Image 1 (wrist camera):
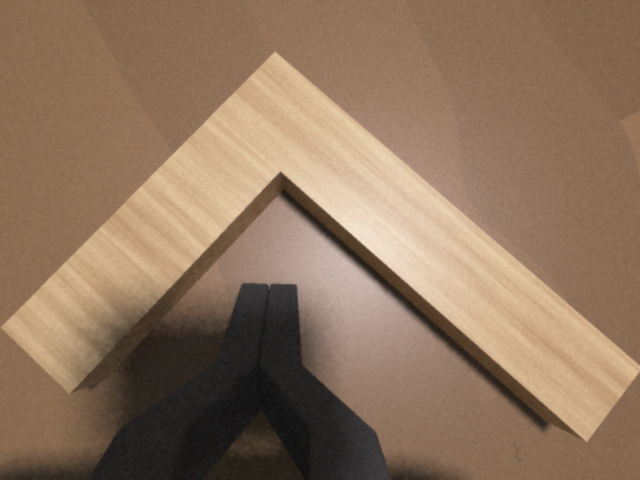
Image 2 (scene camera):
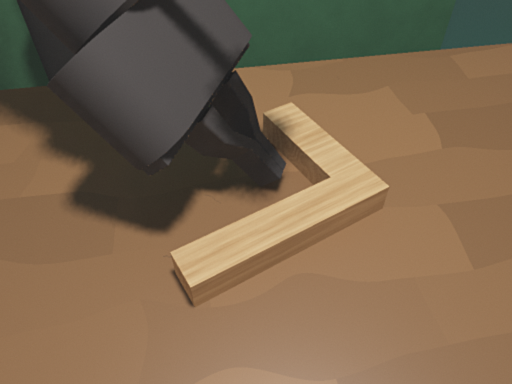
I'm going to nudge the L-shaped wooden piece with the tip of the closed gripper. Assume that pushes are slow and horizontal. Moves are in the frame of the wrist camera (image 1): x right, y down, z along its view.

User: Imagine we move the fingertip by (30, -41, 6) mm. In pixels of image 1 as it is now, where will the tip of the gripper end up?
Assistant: (373, 168)

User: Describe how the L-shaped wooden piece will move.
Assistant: It slides along with almost no turn.
